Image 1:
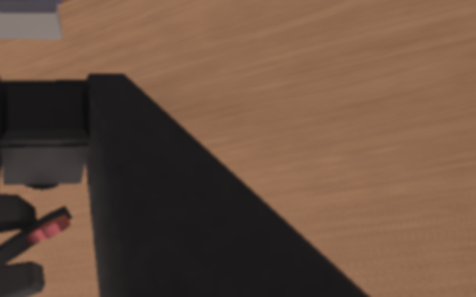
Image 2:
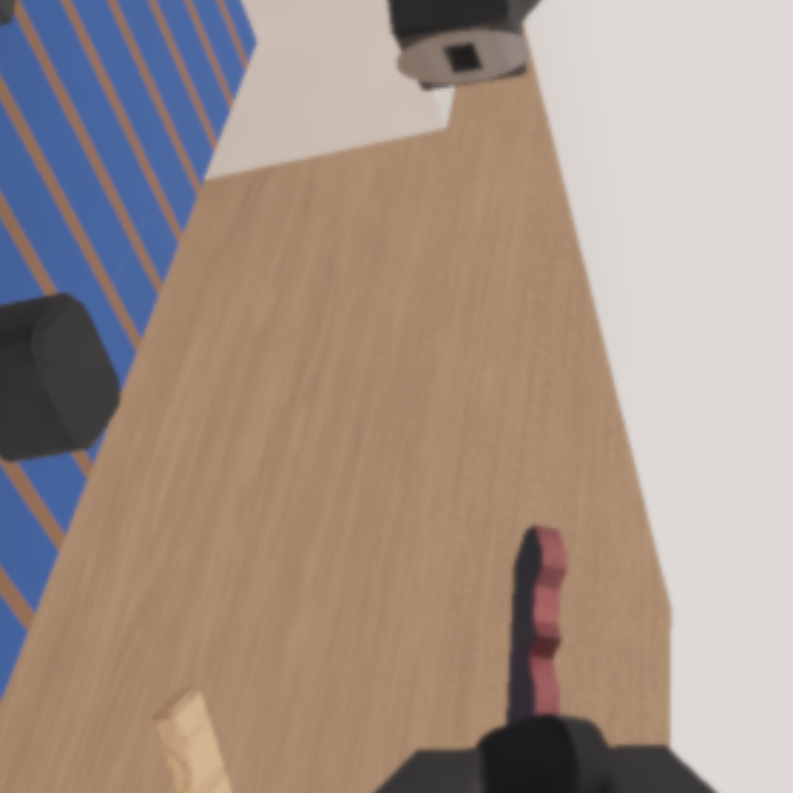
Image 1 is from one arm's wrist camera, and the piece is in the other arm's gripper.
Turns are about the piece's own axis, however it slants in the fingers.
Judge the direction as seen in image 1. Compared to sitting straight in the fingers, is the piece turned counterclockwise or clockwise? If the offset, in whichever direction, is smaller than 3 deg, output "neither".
counterclockwise
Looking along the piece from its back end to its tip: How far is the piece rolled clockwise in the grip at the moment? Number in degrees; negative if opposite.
+27.7
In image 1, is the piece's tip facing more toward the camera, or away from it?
toward
